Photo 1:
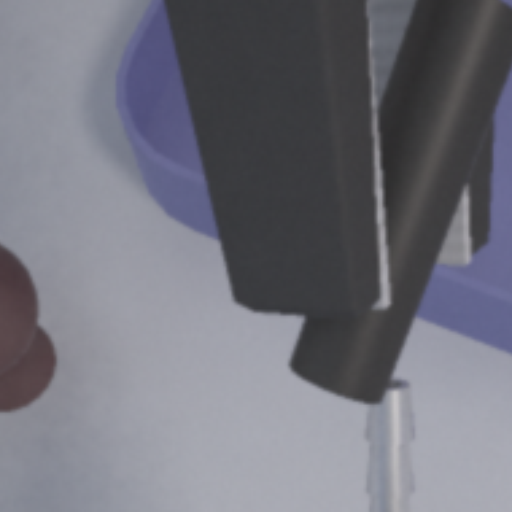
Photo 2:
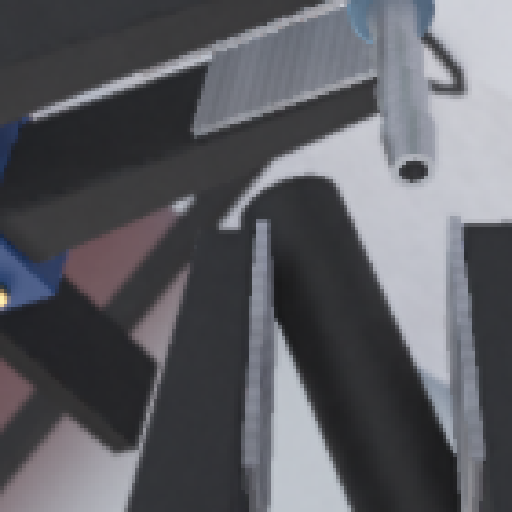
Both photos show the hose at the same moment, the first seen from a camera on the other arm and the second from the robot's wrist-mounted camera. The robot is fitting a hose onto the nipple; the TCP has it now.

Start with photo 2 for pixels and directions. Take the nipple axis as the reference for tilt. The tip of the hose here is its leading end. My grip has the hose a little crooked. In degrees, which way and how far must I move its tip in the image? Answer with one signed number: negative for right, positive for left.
-16°
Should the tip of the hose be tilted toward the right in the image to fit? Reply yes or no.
yes
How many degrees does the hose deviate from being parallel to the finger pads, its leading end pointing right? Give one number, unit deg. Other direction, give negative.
-20
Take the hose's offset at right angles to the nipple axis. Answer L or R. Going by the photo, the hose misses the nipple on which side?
L
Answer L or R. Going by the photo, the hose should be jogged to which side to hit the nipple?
R
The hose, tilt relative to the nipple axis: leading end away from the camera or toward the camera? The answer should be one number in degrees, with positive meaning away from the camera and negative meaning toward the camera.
-16
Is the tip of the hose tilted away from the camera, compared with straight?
No
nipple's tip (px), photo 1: [390, 384]
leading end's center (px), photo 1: [335, 385]
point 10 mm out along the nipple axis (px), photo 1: [390, 298]
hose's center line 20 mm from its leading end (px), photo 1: [403, 199]
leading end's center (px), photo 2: [288, 204]
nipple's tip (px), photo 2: [413, 171]
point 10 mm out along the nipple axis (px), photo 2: [422, 237]
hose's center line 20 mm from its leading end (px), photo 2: [357, 371]
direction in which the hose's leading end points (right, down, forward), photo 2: [-0.36, -0.80, 0.48]
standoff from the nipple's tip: 3.5 mm
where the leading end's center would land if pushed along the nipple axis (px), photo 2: [287, 181]
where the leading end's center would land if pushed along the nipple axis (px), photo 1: [335, 416]
